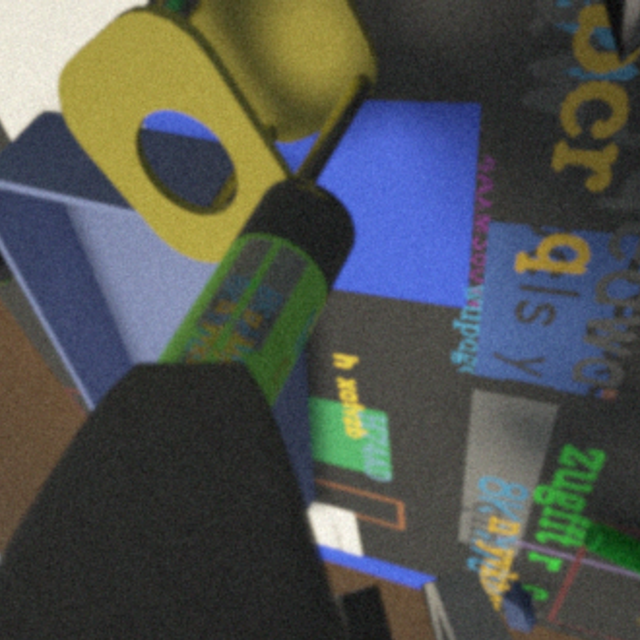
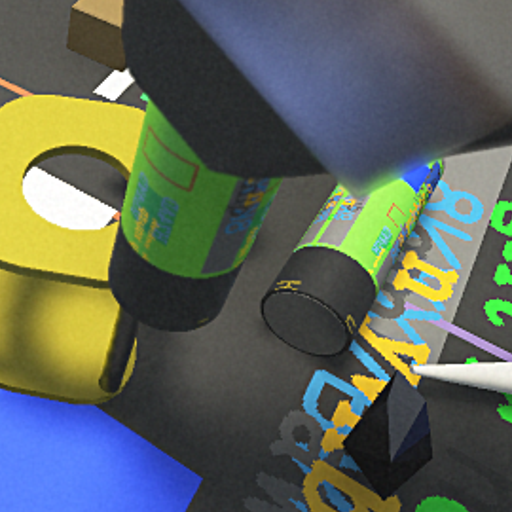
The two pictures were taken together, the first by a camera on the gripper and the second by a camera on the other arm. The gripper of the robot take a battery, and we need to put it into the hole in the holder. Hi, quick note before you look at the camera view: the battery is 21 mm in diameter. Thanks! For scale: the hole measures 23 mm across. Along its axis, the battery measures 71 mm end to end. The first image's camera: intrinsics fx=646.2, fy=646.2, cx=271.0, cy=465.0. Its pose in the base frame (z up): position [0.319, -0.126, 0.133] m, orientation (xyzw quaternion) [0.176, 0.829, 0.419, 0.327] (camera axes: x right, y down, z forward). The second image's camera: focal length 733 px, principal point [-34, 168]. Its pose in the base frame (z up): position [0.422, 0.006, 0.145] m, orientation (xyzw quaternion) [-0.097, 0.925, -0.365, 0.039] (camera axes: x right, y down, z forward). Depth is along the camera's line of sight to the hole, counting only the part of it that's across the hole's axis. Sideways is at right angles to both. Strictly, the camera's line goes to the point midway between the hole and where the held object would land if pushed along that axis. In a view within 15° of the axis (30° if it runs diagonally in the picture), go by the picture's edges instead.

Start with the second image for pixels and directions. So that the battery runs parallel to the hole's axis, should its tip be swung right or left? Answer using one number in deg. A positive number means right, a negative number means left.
0
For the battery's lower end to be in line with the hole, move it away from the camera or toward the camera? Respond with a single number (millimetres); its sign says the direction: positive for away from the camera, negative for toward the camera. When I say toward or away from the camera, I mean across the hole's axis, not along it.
18.2
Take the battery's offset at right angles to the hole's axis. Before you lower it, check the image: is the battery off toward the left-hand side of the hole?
No
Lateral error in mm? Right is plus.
20.1 mm
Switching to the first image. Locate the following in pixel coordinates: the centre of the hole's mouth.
[186, 166]
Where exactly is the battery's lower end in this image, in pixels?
[307, 224]
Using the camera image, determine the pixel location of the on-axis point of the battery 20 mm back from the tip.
[267, 293]
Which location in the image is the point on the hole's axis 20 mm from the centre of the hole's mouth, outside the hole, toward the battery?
[138, 231]
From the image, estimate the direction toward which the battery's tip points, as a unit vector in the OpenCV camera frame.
[0.40, -0.81, 0.44]
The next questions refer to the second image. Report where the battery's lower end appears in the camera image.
[165, 282]
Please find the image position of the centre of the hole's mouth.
[78, 185]
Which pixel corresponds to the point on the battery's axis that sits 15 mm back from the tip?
[183, 230]
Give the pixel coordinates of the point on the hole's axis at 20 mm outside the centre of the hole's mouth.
[90, 112]
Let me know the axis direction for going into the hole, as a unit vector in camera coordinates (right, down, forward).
[0.00, 0.68, 0.73]
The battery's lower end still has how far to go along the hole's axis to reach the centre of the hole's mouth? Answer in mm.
0.2 mm
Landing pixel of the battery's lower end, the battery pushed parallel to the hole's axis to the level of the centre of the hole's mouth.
[165, 282]
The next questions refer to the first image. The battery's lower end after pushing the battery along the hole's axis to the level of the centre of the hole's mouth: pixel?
[307, 223]
